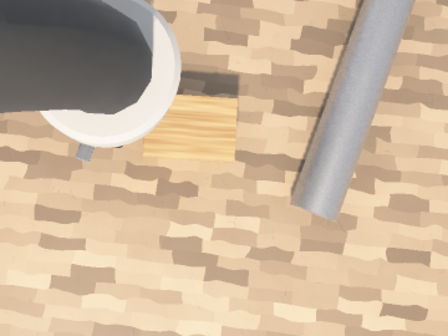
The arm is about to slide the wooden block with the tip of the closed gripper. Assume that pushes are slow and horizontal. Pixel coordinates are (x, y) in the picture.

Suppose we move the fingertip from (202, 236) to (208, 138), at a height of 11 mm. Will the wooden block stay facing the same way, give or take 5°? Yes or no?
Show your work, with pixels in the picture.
In the picture, it goes mostly up.
The center of mass is at (189, 128).
The push's line passes right of the center of mass.
Pushing up, right of the center of mass, turns it counterclockwise.
Answer: No
